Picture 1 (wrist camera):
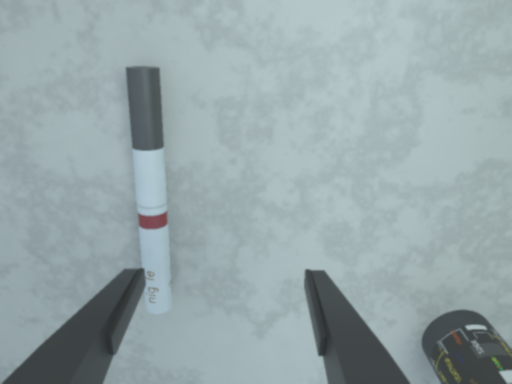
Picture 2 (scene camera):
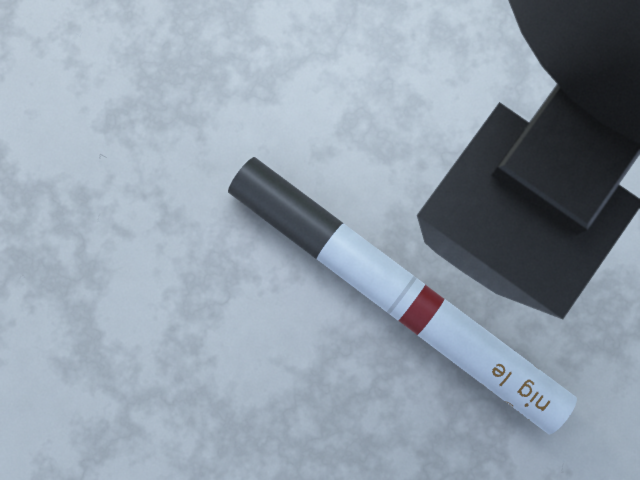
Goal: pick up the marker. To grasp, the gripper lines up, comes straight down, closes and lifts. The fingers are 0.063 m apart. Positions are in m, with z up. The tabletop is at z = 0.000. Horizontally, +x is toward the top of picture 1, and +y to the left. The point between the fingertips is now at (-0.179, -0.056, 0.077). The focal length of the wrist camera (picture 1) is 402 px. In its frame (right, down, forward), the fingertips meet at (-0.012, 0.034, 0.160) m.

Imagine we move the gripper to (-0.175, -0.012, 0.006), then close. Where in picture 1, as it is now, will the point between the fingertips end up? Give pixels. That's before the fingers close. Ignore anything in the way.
(153, 200)

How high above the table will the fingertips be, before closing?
0.006 m

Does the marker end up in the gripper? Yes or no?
Yes
